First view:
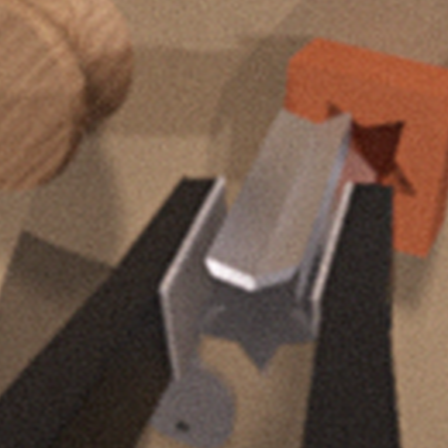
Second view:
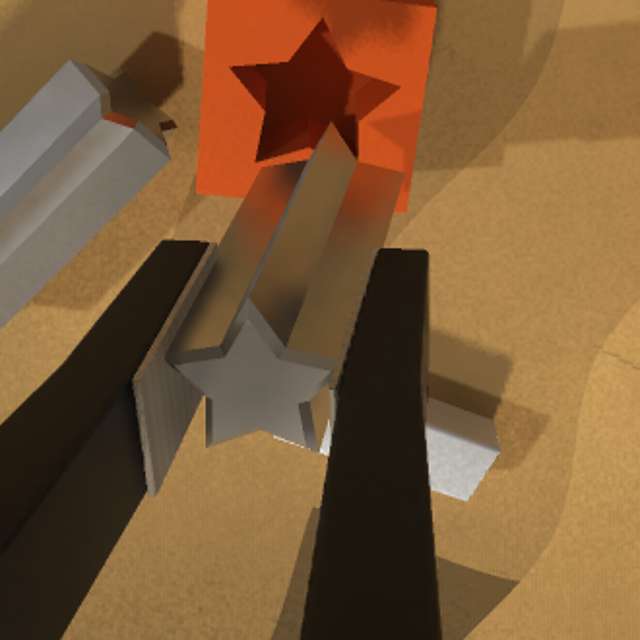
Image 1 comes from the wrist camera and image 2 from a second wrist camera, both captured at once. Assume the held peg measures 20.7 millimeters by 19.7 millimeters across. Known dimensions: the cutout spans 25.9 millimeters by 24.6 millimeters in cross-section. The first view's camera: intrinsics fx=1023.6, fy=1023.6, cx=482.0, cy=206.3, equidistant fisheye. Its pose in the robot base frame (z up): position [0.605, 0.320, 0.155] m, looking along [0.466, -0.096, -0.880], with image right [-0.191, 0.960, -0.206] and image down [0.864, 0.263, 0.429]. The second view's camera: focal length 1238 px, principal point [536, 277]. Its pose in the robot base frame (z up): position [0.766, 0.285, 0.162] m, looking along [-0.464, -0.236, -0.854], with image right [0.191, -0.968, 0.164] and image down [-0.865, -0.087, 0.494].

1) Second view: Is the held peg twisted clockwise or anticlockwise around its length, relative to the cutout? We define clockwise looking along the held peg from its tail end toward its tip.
anticlockwise
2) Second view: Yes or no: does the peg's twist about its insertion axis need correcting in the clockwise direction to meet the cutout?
Yes
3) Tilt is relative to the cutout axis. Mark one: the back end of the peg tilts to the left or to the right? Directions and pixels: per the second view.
left
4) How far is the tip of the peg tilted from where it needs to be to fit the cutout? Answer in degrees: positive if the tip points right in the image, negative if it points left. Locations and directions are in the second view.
+11°
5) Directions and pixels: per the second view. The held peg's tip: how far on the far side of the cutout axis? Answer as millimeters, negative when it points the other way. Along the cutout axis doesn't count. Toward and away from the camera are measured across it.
+7.6
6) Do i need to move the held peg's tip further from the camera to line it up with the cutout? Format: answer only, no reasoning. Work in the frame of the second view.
no
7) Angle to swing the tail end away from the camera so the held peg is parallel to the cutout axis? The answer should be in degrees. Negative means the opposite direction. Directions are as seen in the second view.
+2
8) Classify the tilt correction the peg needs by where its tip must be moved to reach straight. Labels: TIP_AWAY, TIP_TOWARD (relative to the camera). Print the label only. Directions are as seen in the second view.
TIP_TOWARD
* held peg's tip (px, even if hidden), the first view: [319, 152]
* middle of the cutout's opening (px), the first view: [358, 161]
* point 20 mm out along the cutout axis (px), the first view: [323, 204]
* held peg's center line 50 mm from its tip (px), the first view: [261, 306]
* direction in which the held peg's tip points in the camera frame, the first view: [0.02, -0.47, 0.88]
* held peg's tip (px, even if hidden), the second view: [335, 188]
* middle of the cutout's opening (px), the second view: [313, 102]
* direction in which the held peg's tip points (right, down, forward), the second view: [0.02, -0.47, 0.88]
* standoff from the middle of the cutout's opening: 14.6 mm
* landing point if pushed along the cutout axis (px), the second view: [333, 147]
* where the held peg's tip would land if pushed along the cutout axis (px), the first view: [345, 123]
